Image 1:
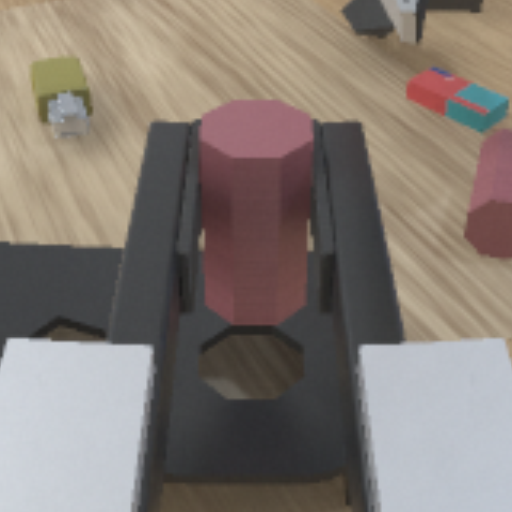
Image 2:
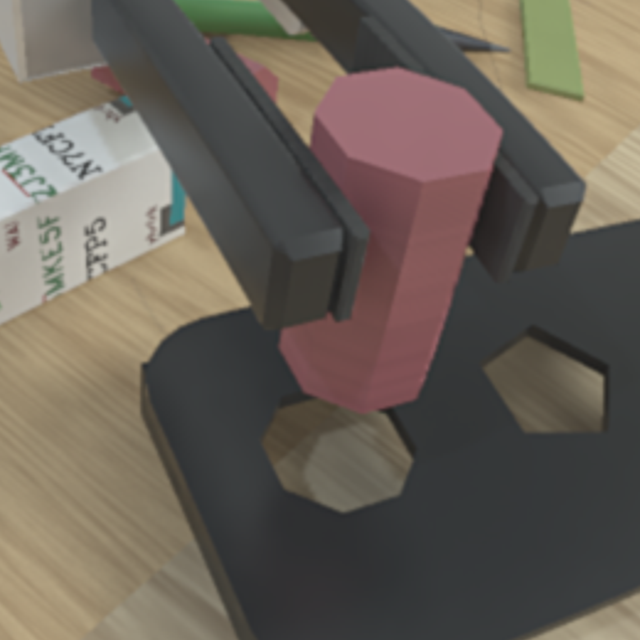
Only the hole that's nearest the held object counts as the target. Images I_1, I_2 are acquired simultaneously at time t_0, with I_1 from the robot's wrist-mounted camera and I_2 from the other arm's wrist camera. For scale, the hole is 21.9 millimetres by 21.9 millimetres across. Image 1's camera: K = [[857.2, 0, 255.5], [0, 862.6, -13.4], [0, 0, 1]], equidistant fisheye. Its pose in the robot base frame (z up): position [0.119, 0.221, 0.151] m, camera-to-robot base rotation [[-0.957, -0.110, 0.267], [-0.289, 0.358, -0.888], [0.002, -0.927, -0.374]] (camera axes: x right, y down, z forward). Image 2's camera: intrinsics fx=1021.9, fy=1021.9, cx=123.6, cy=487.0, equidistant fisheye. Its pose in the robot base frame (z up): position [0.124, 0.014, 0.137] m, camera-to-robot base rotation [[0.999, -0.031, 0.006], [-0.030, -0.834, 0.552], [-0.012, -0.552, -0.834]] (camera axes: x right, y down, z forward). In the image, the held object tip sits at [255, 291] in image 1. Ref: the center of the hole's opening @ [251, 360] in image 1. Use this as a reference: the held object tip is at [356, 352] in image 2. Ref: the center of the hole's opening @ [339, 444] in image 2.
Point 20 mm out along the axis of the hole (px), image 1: [251, 291]
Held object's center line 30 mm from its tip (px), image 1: [256, 164]
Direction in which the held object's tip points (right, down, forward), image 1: [-0.01, 0.93, 0.37]
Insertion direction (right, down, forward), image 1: [0.00, 0.93, 0.37]
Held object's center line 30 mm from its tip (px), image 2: [398, 175]
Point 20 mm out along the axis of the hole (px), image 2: [362, 355]
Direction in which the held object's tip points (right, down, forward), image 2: [0.01, 0.55, 0.84]
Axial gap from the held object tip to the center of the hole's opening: 20.4 mm
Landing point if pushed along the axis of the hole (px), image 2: [333, 443]
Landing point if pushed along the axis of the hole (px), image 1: [255, 362]
